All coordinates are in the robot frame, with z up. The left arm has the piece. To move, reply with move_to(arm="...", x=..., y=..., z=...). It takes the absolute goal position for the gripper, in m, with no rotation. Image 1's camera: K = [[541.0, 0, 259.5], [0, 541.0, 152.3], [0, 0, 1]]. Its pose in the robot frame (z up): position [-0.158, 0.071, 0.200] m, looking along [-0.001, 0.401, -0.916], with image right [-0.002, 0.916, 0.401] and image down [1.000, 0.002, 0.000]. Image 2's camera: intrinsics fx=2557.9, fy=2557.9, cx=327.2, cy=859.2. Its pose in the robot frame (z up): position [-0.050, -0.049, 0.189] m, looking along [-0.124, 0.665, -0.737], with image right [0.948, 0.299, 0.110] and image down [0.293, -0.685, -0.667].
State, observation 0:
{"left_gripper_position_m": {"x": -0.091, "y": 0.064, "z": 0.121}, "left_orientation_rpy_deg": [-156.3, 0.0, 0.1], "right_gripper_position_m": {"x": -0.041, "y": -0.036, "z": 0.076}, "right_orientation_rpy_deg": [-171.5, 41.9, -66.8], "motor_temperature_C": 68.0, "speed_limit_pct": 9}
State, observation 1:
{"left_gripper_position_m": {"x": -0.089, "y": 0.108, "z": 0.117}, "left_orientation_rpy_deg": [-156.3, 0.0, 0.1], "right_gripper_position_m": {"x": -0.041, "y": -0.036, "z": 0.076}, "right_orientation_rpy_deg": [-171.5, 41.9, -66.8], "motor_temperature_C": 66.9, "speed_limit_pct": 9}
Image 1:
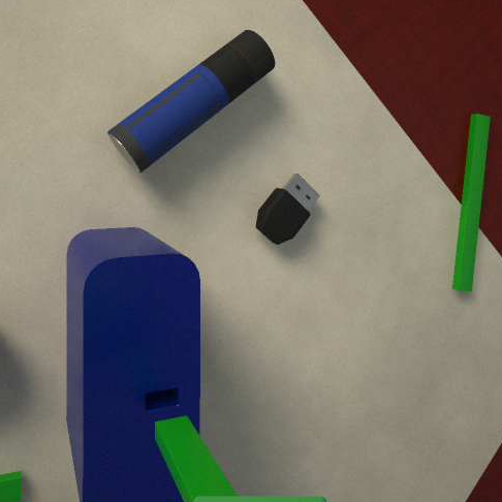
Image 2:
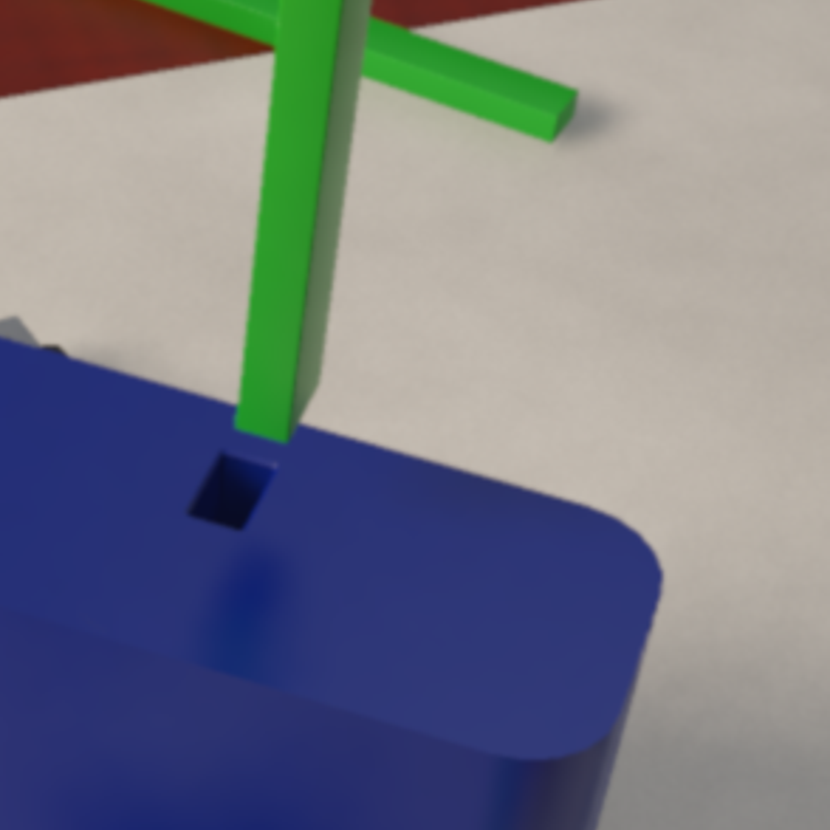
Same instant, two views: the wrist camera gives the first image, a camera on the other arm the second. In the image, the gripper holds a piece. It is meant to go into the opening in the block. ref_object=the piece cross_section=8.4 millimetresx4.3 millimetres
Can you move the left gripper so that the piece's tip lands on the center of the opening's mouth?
move_to(arm="left", x=-0.092, y=0.108, z=0.107)

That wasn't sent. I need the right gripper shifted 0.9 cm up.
move_to(arm="right", x=-0.041, y=-0.036, z=0.085)
